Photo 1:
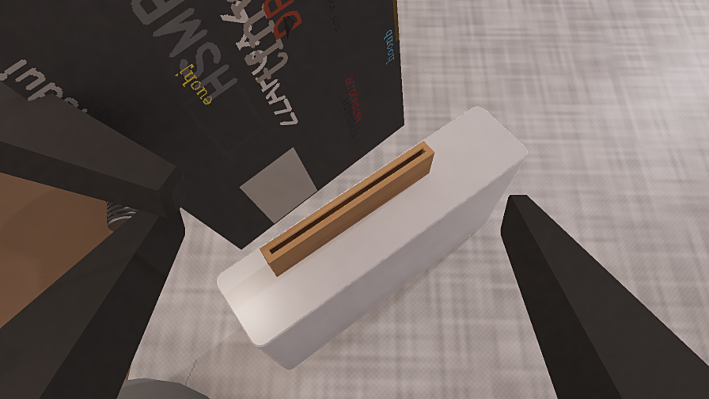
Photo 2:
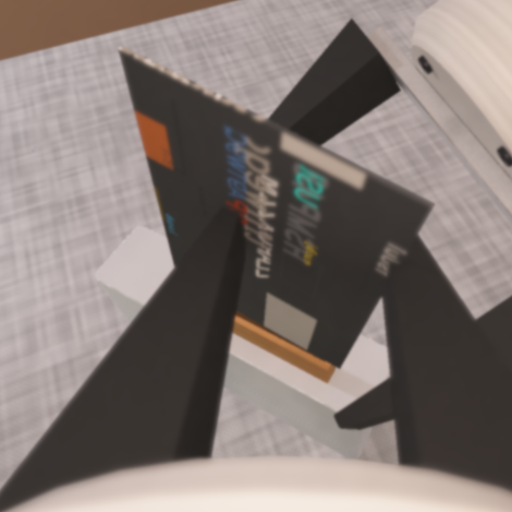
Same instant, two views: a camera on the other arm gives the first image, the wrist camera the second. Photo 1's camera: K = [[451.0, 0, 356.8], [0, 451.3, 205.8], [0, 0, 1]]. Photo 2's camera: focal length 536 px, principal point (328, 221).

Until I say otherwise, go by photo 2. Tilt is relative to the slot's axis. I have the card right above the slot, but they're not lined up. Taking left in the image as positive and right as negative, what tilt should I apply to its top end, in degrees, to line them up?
6°
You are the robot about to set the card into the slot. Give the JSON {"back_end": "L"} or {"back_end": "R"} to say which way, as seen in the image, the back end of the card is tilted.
{"back_end": "R"}
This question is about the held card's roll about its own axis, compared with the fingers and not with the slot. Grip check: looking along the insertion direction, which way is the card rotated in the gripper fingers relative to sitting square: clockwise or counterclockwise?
Clockwise
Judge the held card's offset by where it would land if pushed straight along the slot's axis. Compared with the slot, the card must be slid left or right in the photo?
Left
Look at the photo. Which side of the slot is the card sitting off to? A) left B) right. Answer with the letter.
B
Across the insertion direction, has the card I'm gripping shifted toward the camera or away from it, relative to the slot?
It has shifted toward the camera.
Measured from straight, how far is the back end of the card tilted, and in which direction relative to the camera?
6°, toward the camera
